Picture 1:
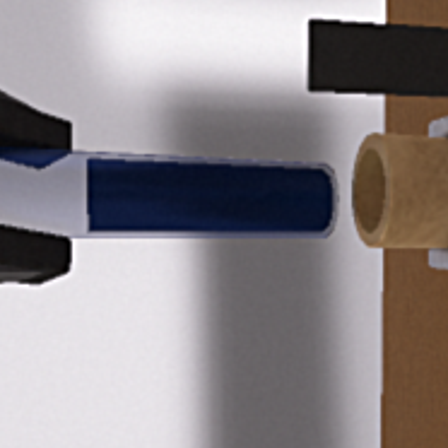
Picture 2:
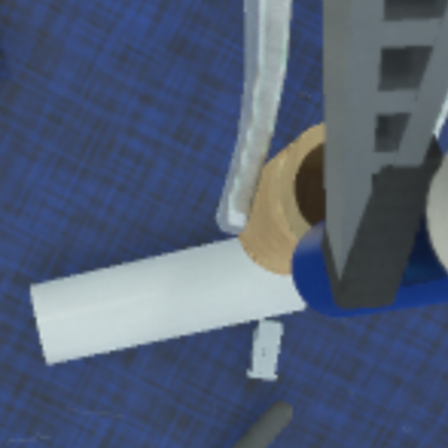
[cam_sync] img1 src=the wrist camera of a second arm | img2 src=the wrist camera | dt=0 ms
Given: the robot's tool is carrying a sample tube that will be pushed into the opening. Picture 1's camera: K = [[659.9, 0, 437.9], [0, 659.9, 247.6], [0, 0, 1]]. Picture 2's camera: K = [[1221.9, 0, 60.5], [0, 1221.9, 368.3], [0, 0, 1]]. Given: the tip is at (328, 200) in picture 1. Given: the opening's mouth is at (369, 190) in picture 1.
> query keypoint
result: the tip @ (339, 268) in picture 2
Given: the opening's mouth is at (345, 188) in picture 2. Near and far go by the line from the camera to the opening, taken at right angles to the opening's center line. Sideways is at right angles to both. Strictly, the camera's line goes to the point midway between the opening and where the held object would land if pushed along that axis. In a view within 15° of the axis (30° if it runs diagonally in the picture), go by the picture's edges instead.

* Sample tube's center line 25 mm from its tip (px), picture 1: (206, 197)
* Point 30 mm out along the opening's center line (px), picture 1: (212, 185)
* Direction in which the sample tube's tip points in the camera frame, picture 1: [0.90, -0.01, 0.44]
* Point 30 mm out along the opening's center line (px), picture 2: (401, 157)
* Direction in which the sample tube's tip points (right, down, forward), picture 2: [-0.03, 0.00, 1.00]
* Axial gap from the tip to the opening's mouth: 0.4 cm
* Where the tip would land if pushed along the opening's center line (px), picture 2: (332, 270)
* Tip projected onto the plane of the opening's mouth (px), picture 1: (348, 201)

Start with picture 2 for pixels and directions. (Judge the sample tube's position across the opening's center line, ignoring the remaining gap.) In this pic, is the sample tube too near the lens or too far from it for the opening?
Too near

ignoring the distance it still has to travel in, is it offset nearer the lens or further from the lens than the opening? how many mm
nearer the lens, 7 mm

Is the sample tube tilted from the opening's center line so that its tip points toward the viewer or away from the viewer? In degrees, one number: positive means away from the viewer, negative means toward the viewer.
0

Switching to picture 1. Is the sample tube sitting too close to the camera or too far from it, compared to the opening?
Too far

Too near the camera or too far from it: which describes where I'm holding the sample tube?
Too far from it.
